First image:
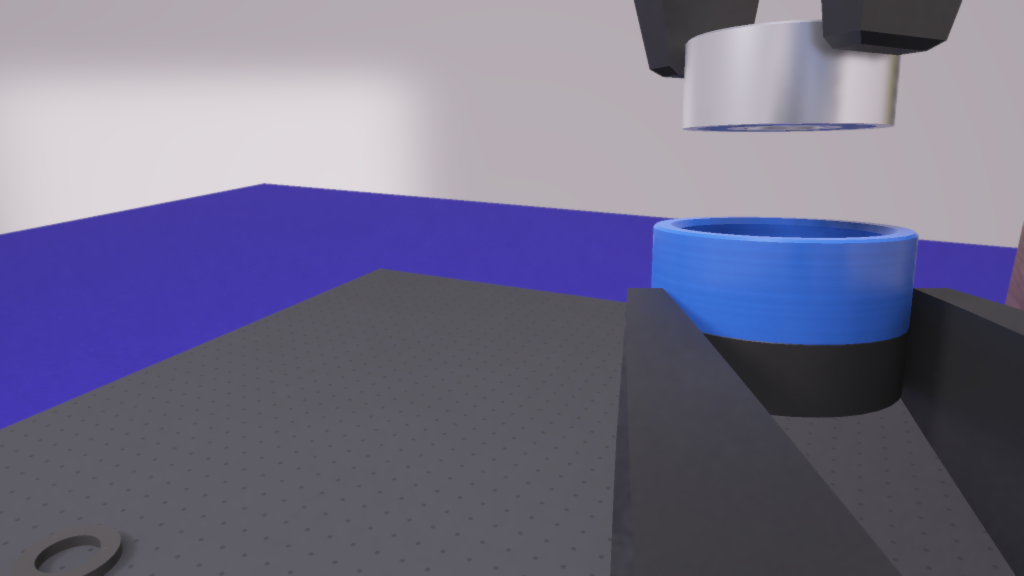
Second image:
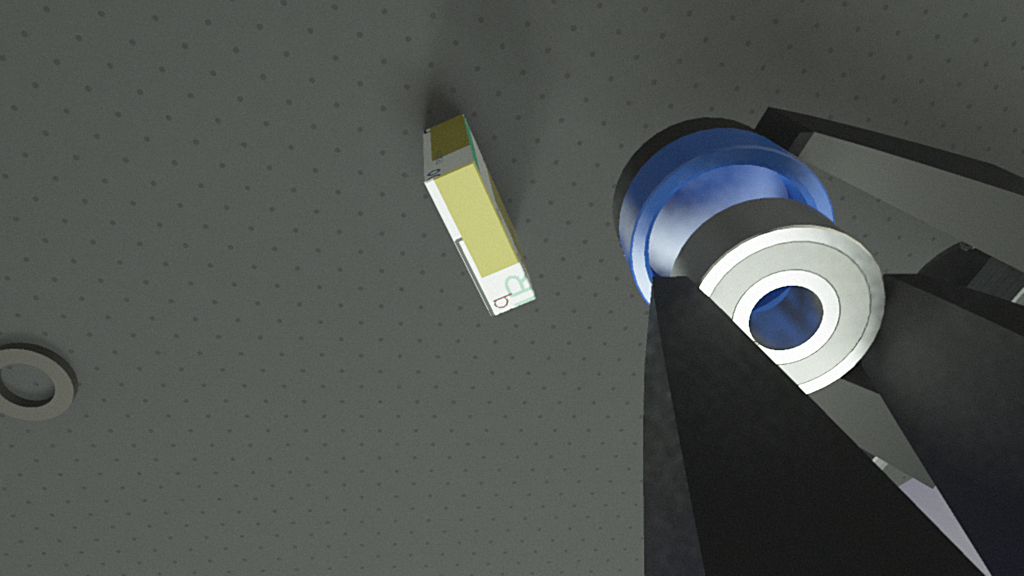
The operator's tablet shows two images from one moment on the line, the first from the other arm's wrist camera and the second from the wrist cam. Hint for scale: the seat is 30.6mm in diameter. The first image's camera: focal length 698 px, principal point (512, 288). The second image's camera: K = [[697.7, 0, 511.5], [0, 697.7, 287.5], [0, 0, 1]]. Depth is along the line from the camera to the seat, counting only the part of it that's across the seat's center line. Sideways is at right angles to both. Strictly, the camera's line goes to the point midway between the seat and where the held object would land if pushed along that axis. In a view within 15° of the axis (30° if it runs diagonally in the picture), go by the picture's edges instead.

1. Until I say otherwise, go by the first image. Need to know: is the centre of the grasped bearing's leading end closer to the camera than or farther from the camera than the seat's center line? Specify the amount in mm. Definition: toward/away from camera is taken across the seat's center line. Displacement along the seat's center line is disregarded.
closer, 0.3 mm
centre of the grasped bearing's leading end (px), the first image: (782, 128)
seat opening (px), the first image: (778, 226)
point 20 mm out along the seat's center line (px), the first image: (787, 92)
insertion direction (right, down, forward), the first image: [0.00, 0.98, 0.18]
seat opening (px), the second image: (732, 246)
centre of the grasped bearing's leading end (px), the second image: (757, 282)
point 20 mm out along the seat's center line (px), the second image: (769, 294)
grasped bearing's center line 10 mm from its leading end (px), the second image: (779, 310)
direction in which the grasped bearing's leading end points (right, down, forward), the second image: [-0.01, -0.43, 0.90]
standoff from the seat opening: 14.8 mm
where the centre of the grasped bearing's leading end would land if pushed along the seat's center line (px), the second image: (731, 248)
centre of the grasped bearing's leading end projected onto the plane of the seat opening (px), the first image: (776, 226)
